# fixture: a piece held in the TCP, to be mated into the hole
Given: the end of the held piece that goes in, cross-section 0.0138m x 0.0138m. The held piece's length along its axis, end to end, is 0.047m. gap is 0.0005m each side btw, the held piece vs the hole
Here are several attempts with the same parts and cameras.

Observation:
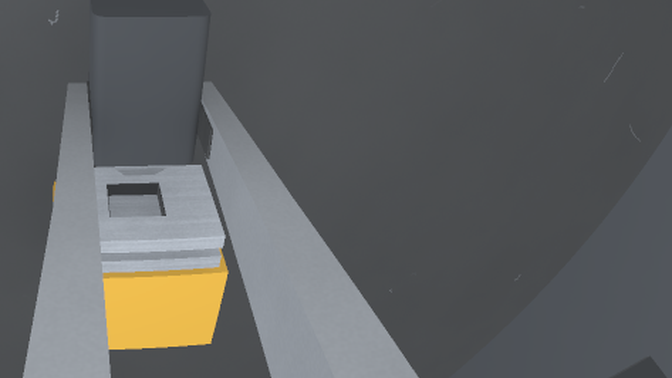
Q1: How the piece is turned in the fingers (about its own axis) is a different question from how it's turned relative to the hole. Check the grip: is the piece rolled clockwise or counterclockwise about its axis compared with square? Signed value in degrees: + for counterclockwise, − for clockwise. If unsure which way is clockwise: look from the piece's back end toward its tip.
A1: 0
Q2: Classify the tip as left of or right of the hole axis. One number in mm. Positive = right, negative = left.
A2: 0.0
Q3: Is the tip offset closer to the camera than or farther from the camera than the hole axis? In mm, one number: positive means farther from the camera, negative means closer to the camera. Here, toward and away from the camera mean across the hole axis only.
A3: 0.0
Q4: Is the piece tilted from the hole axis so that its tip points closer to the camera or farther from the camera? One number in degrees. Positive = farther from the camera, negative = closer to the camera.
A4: 0
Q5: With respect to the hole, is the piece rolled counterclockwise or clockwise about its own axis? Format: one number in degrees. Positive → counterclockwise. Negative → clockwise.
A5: 0
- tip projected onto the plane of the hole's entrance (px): [135, 199]

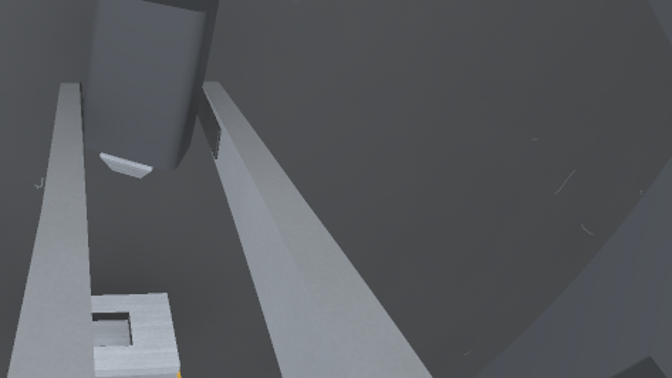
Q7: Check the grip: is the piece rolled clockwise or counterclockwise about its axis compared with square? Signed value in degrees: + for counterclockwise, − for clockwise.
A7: -24
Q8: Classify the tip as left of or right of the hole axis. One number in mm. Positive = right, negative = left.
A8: 3.3
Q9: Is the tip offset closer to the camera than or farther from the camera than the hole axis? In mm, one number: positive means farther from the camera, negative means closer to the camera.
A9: -2.0
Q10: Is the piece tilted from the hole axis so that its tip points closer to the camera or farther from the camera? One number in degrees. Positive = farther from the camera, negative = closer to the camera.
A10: -8
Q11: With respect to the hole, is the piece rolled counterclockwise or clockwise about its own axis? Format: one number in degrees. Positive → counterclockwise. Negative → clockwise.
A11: -25
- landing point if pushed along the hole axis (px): [117, 333]

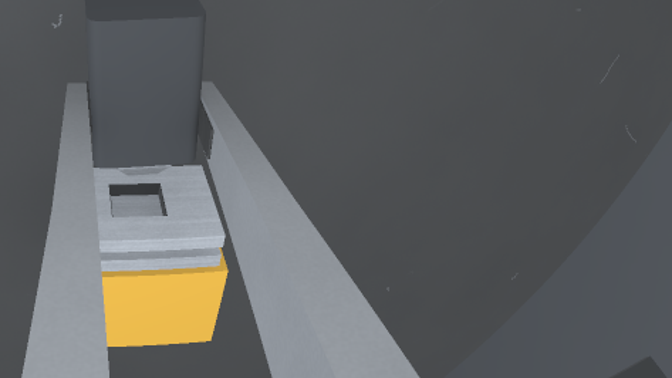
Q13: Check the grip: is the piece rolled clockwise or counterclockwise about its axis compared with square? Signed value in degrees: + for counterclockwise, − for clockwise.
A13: 0
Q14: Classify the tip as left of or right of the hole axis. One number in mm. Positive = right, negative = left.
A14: 0.3
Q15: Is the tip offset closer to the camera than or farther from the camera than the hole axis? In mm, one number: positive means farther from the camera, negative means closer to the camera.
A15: -2.1
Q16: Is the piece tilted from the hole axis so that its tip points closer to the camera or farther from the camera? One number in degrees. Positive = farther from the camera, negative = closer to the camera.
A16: 1
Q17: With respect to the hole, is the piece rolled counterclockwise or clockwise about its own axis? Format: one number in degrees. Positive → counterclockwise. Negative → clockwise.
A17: 0
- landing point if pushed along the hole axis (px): [137, 204]

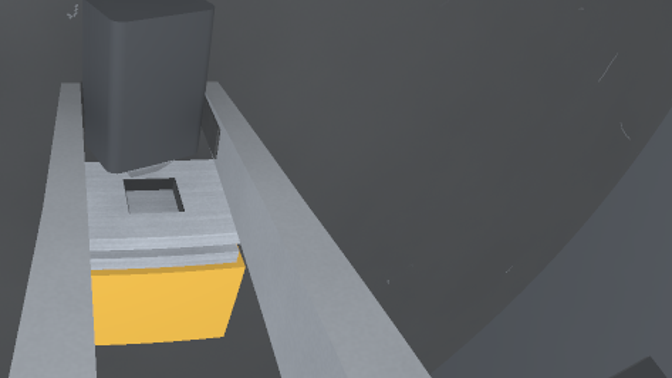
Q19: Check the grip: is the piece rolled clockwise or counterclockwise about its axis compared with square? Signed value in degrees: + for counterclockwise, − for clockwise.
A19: 20
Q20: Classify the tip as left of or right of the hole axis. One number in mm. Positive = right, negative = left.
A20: -5.0
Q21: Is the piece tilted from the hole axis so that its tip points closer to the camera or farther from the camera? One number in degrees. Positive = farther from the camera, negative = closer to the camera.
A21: -1
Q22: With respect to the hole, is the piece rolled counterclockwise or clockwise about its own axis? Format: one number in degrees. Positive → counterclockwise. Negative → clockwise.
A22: 19
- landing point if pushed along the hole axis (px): [134, 195]

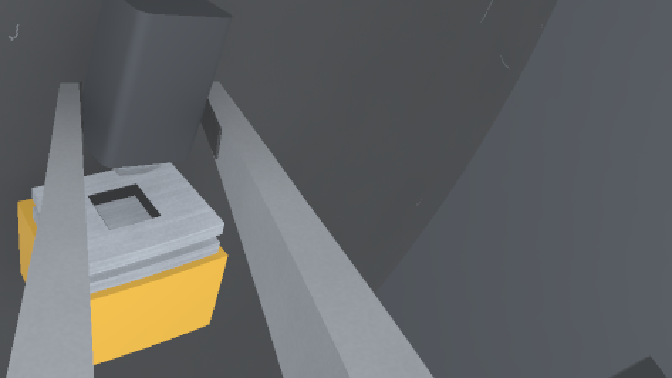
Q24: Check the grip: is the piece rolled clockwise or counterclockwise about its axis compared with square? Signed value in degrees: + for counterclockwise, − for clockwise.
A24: 22
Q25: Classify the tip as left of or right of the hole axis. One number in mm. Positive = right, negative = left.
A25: -0.5
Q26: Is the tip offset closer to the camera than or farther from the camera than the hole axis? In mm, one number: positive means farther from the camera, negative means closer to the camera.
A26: 2.6
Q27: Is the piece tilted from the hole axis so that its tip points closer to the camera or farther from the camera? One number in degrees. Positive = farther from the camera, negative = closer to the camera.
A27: -6
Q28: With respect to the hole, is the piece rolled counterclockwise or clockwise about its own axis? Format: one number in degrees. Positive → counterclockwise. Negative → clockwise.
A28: 1
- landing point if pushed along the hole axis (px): [122, 199]

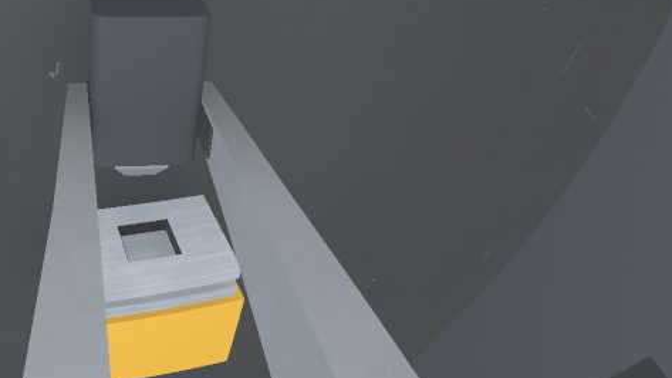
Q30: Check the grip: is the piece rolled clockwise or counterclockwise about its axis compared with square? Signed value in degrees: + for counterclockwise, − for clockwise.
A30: 0
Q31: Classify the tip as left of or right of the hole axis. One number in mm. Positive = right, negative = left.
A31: -4.5
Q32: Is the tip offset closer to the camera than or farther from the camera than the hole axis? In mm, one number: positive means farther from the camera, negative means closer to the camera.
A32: 3.8
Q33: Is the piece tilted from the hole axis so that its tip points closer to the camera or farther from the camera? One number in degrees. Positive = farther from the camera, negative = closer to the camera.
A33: -2
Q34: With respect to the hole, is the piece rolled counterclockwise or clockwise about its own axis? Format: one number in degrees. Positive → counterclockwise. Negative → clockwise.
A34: -8
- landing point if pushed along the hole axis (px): [133, 230]

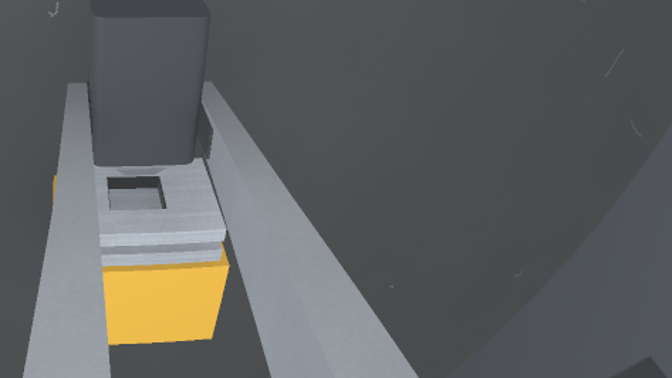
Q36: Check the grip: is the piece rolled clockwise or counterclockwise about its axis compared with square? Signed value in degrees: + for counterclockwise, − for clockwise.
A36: 0
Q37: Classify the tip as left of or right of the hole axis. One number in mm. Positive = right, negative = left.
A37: 0.0
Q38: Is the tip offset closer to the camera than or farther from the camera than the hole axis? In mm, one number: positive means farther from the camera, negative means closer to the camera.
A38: -0.1
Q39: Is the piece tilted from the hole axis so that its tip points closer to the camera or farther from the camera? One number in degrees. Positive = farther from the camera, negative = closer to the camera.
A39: 0
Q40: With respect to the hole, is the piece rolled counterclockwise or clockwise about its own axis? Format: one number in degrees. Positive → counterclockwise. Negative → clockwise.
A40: 0
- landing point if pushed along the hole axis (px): [135, 193]

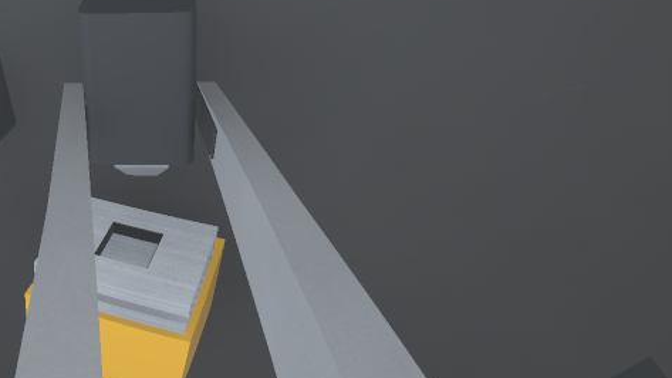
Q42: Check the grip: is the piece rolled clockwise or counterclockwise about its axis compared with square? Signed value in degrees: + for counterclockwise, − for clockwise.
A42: -10
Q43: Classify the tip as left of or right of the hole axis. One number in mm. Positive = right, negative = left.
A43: 2.0
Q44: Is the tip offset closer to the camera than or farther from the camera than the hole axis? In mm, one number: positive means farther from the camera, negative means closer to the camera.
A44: 6.7
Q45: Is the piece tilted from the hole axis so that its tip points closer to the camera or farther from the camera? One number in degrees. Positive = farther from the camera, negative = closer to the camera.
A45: -2
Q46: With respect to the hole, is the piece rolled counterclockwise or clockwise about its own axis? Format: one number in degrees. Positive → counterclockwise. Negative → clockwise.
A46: 14
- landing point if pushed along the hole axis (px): [138, 229]
